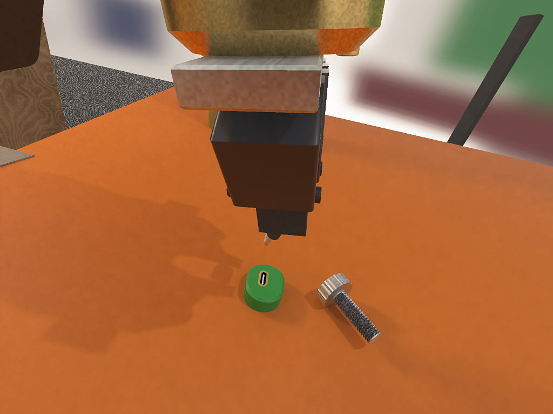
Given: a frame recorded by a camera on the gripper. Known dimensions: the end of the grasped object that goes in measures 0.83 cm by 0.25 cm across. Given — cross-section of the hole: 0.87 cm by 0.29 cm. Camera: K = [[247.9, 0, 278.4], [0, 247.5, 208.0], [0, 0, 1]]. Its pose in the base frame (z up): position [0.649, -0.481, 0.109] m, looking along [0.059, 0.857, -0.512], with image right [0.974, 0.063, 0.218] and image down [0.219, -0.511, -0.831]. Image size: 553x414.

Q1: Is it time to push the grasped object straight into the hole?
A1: Not yet. Swing the grasped object's upper end 15.8 degrees left and 7.2 degrees away from the camera, pivoting on its lower end. Twist it 2.8 degrees counterclockwise, as seen from its upper end. Move the grasped object 3.2 mm right and 1.4 mm away from the camera. Then slide it straight in.

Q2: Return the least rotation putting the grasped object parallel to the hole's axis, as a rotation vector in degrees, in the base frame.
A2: [-8, -15, 0]

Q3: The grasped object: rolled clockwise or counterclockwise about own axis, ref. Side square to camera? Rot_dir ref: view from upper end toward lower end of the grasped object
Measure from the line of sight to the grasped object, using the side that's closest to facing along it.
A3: Counterclockwise

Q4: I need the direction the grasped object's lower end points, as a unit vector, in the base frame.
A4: [-0.26, 0.14, -0.95]
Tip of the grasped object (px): [266, 239]
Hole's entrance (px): [263, 278]
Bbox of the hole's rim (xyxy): [260, 272, 266, 284]
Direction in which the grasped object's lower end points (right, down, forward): [-0.46, 0.66, 0.59]
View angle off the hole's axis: 43.1 degrees
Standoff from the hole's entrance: 26.8 mm
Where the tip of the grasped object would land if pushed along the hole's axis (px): [256, 278]
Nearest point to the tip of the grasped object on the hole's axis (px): [273, 239]
